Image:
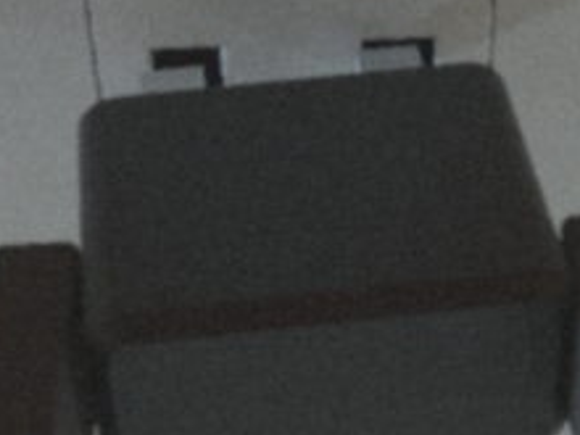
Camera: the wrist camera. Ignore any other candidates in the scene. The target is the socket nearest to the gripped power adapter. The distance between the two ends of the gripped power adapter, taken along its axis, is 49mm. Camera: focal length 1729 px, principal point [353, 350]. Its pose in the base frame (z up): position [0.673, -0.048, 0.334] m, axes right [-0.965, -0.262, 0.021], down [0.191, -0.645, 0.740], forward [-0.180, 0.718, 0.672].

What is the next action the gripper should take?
Swing the gripped power adapter's tail end 4.9° to the left, pivoting on its tip. Move the gripped power adapter 1 mm to the right. Then slide it straight in.

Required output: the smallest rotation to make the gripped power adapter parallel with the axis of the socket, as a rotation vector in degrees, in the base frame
[1, 0, 5]

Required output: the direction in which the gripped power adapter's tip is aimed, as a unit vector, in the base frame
[-0.13, 0.99, -0.02]

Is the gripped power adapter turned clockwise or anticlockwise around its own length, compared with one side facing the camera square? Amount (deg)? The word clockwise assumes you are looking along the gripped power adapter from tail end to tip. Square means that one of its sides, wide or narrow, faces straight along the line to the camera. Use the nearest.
Clockwise, 5.3°
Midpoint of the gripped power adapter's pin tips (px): [279, 72]
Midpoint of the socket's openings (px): [294, 66]
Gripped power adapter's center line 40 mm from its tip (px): [326, 333]
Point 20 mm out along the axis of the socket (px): [298, 181]
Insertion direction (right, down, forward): [-0.05, -0.67, 0.74]
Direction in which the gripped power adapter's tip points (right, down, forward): [-0.13, -0.68, 0.72]
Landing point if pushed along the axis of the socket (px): [279, 65]
